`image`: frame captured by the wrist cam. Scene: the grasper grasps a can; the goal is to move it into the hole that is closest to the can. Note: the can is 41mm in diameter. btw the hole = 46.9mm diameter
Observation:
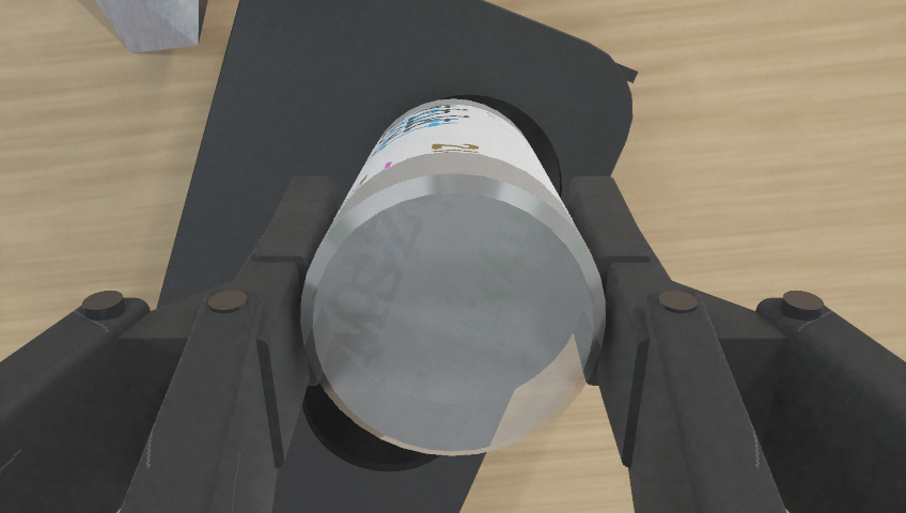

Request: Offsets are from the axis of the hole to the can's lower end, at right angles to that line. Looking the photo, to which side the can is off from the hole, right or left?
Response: Left
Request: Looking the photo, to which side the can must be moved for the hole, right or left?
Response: Right
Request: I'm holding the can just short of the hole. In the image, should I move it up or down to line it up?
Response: down
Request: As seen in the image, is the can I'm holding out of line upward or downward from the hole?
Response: upward
